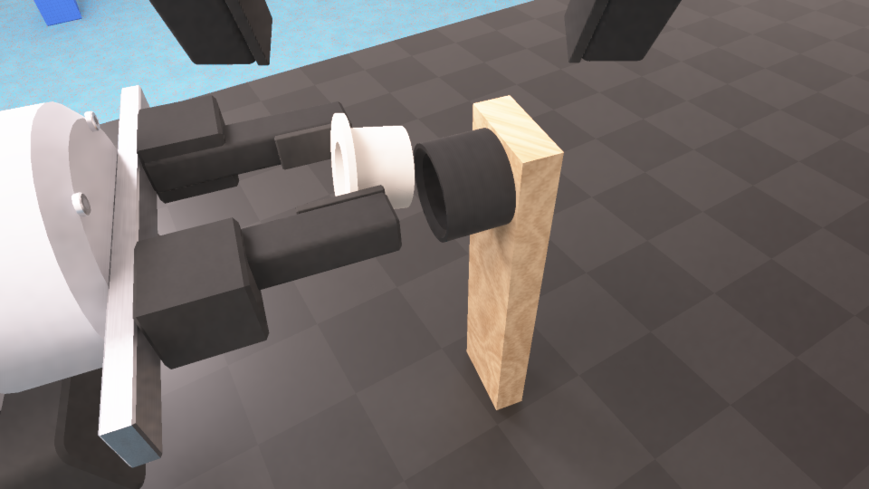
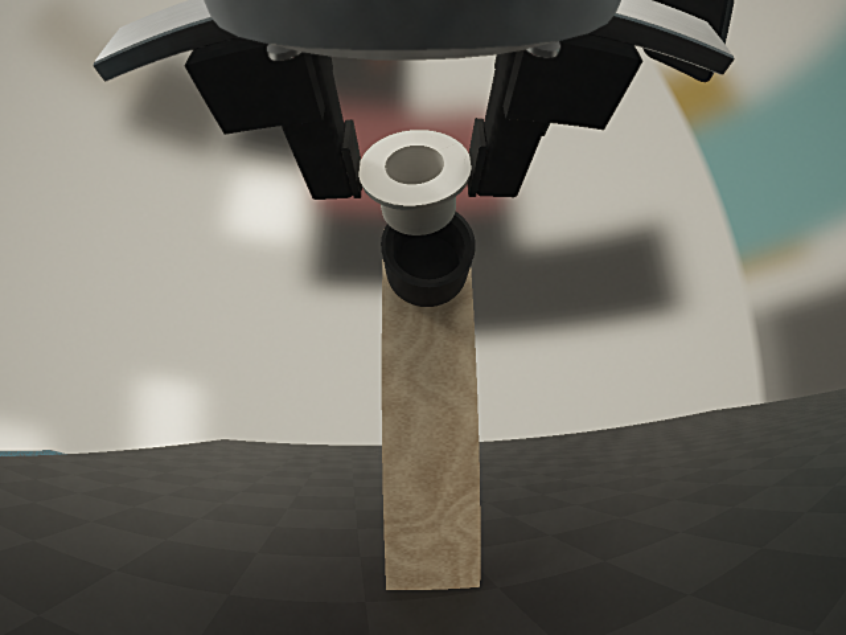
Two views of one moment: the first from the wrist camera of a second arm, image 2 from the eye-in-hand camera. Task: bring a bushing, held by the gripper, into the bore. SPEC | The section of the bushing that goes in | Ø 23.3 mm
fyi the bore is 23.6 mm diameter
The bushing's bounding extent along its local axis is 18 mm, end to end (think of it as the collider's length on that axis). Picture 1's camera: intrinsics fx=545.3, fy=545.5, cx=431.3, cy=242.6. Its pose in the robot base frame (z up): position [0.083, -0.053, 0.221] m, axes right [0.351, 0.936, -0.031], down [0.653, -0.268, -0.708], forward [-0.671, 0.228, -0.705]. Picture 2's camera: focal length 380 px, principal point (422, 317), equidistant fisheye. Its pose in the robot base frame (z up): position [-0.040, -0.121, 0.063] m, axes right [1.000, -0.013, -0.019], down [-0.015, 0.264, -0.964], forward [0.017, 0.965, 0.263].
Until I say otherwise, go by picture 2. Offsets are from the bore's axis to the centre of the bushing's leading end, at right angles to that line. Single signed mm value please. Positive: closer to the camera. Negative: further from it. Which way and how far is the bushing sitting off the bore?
-9.6
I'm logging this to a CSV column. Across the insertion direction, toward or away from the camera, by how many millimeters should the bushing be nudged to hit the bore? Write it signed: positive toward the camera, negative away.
9.6
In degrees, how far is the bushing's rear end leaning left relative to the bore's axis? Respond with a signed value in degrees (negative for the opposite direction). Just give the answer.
4
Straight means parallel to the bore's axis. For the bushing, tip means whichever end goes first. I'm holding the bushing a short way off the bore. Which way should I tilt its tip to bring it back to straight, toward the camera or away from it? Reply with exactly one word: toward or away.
away
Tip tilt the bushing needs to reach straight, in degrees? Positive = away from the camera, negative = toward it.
+9°
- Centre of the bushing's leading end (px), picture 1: (403, 167)
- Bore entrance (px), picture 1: (429, 193)
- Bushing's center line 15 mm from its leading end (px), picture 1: (351, 170)
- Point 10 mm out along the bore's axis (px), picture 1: (398, 202)
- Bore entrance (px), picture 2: (428, 242)
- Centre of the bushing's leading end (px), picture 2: (418, 205)
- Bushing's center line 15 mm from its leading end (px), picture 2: (415, 171)
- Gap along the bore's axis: 6.8 mm
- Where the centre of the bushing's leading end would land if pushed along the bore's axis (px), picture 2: (418, 216)
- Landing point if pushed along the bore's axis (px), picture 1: (425, 161)
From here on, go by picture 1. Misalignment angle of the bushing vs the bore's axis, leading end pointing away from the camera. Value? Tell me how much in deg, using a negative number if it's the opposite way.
3
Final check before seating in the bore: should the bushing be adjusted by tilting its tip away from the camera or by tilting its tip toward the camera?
It should be adjusted by tilting its tip 3° toward the camera.
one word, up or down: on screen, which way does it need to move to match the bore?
down
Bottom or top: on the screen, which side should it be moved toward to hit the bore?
bottom
